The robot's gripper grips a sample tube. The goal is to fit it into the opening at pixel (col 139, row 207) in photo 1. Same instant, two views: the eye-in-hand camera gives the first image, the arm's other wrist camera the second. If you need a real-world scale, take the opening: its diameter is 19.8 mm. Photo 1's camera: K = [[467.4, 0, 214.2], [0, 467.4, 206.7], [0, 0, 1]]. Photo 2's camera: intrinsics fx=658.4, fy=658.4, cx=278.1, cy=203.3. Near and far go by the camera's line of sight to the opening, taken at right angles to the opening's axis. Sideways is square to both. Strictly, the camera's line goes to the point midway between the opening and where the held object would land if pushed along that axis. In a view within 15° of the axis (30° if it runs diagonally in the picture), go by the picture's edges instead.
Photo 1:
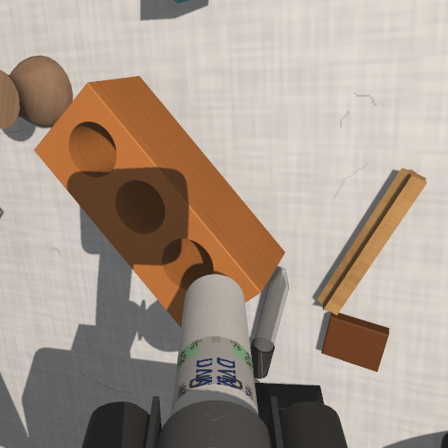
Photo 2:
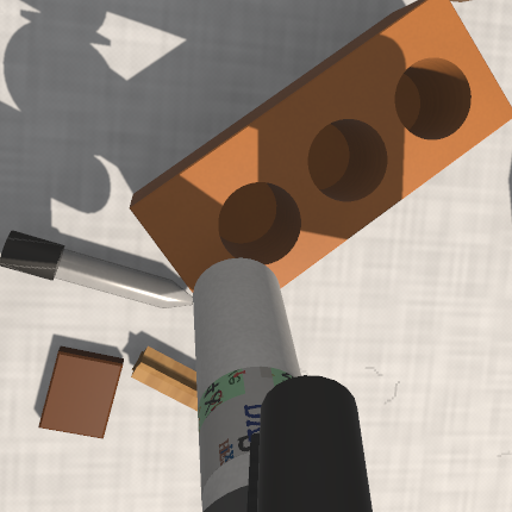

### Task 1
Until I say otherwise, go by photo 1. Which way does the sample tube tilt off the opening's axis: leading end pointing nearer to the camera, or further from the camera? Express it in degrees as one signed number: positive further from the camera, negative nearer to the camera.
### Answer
16

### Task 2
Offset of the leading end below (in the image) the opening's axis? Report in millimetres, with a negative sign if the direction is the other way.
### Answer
39.6

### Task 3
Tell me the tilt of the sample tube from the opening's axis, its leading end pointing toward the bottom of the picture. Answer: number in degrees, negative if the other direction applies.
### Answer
-15

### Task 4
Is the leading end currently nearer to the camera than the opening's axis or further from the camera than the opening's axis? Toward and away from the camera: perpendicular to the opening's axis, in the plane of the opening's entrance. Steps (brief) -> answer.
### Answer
Photo 1: leading end at (214, 299), opening at (139, 207)
Photo 2: leading end at (236, 292), opening at (348, 160)
Let g be the gap along the axis, d the offset away from photo 1's camera, and s the offset downward in photo 1
s ≈ 39.6 mm
In photo 1 it looks -4.8 mm out along the axis: 0.59 g + 0.79 d - 0.16 s = -4.8
In photo 2 it looks -19.5 mm out along the axis: 0.3 g - 0.68 d - 0.67 s = -19.5
Solving: g = 10.3 mm, d = -5.8 mm
Answer: Nearer
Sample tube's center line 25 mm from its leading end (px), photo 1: (214, 346)
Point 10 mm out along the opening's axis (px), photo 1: (124, 217)
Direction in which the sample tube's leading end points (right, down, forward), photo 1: [0.00, -0.32, 0.95]
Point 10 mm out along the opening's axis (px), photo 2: (361, 162)
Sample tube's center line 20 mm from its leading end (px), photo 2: (245, 352)
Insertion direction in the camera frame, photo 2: [-0.19, -0.11, 0.98]
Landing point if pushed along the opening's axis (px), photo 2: (230, 281)
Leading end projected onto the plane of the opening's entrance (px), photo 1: (225, 285)
